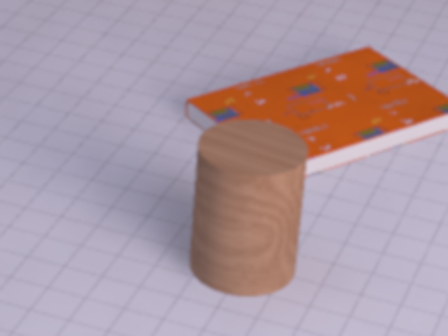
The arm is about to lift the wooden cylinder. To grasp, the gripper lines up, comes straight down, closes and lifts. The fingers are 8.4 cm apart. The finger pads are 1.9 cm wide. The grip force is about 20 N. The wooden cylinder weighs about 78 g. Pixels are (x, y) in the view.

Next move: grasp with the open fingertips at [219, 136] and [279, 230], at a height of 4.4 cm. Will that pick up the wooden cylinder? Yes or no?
Yes
